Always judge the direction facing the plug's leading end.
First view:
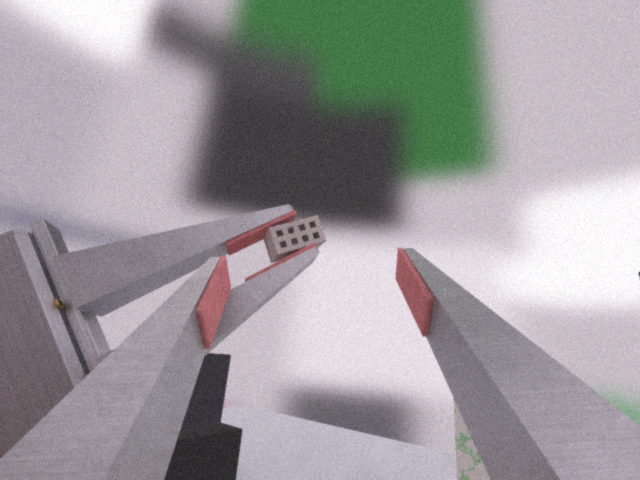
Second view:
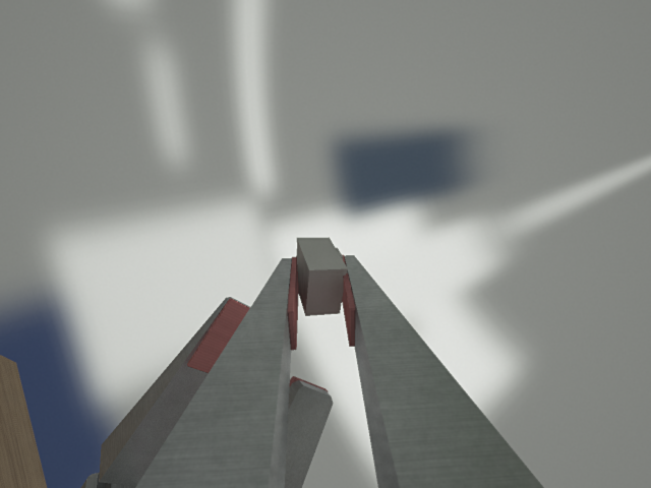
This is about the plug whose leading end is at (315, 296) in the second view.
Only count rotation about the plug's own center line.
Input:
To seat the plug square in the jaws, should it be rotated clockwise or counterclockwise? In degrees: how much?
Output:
11 degrees counterclockwise
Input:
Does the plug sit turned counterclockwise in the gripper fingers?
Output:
No
